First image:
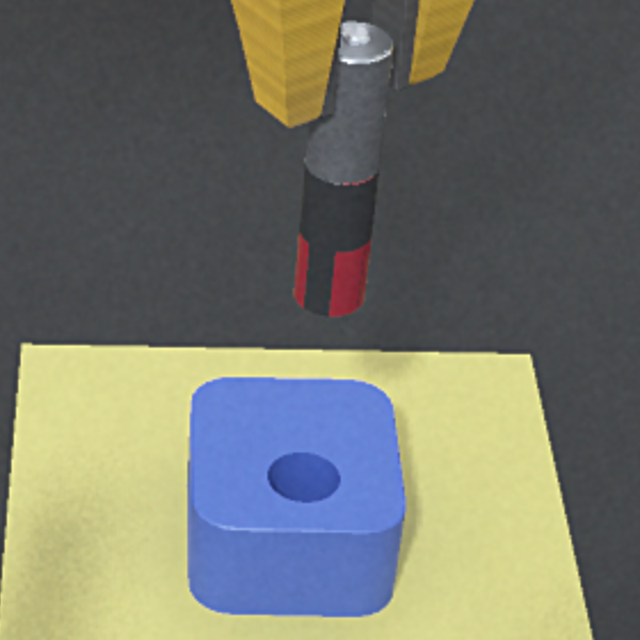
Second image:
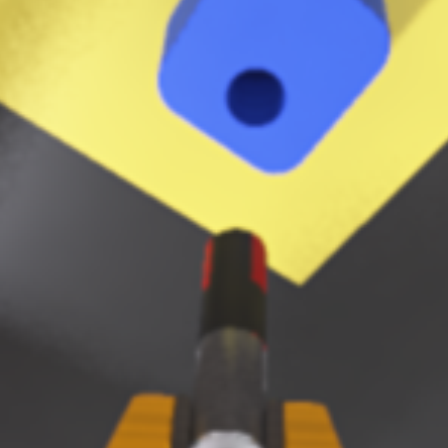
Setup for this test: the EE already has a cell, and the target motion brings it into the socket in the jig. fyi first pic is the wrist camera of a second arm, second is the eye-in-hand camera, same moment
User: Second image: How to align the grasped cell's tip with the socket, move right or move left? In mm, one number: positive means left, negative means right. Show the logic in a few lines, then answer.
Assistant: Tip at (236, 252), socket at (255, 98)
Gap along the axis ≈ 41.7 mm
Pushed straight in, it lands at (243, 119)
Its miss has a component of 11.7 px left
Scale that way ≈ 4.98 px/mm
Offset = 11.7 / 4.98 = 2.3 mm
So: -2.3
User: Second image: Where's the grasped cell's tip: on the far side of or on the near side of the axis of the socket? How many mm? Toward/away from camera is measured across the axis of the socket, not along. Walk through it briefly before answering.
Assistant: The second image: tip at (236, 252), socket at (255, 98)
The first image: tip at (328, 296), socket at (303, 477)
Let g be the gap along the axis, d the offset away from the second image's camera, and s the offset to the right in the second image
s ≈ -2.3 mm
In the second image it looks 23.5 mm out along the axis: 0.47 g + 0.88 d + 0.01 s = 23.5
In the first image it looks 27.2 mm out along the axis: 0.73 g - 0.52 d + 0.45 s = 27.2
Solving: g = 41.8 mm, d = 4.4 mm
So: far side, 4.4 mm
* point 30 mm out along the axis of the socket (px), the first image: (317, 336)
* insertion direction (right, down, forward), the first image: [0.00, 0.76, 0.65]
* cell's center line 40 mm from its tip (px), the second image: (227, 435)
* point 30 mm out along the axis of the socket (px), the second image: (252, 189)
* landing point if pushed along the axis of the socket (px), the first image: (308, 497)
